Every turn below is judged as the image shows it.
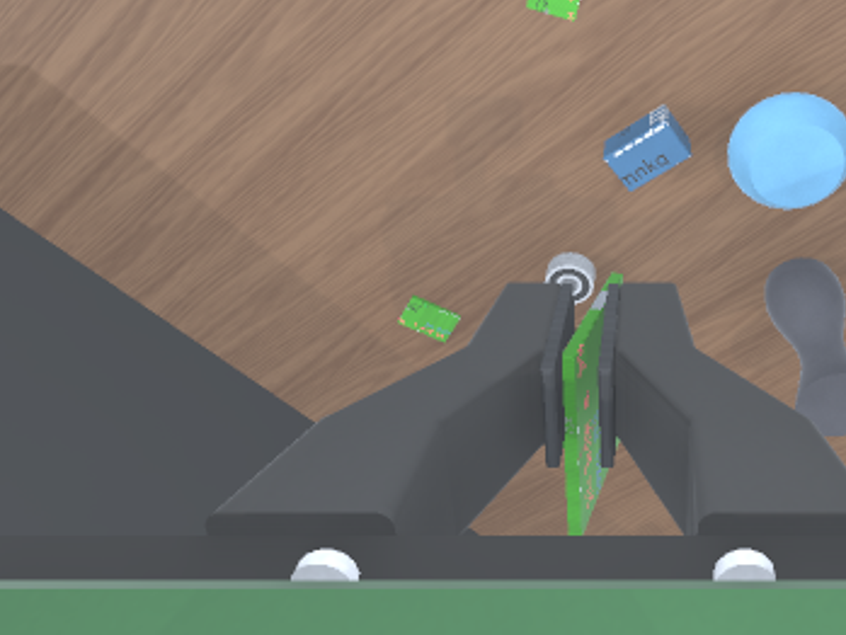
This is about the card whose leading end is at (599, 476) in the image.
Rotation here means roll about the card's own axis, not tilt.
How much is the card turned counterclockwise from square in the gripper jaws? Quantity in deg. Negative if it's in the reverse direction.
-13.8
